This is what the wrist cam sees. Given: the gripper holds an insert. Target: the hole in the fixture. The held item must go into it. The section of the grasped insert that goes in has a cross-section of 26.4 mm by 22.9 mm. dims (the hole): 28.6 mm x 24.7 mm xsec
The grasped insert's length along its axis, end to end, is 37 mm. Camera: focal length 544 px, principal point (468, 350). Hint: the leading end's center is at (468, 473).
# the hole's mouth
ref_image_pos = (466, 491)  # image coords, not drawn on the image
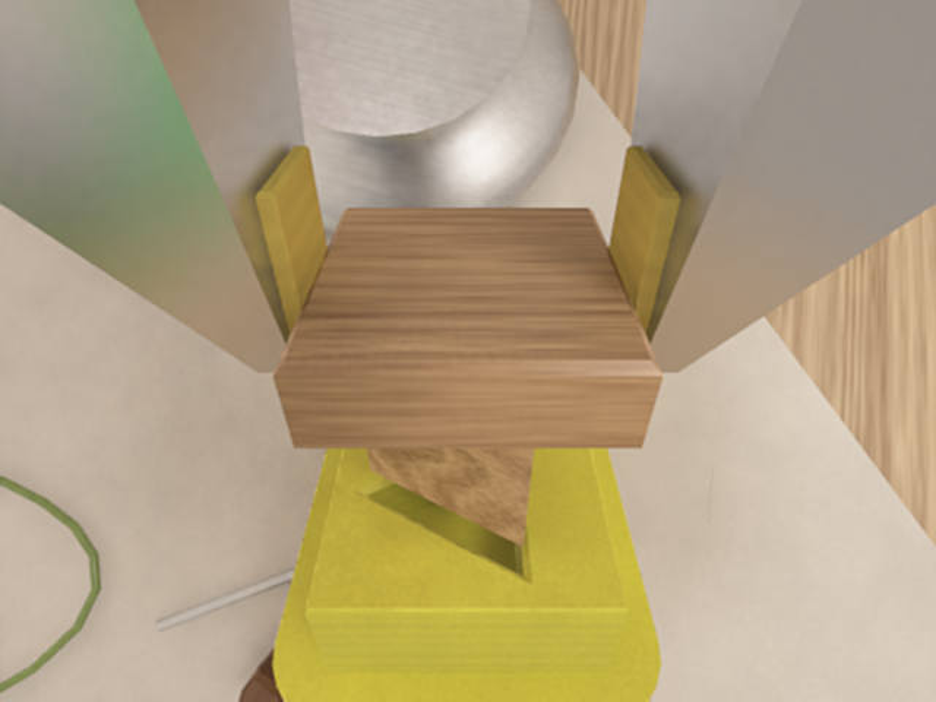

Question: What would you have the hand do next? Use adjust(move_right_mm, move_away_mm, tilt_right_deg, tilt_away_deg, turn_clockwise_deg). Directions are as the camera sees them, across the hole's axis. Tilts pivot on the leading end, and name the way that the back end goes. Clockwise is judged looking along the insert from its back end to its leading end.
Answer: adjust(-0.2, 0.1, 0, 0, 0)
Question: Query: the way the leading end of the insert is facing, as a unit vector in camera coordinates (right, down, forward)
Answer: [0.00, 0.78, 0.62]
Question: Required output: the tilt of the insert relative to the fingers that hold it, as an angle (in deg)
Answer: 0
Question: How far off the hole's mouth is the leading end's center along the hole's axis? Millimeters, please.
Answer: 4.7 mm
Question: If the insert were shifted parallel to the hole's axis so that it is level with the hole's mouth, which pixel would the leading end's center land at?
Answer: (468, 491)
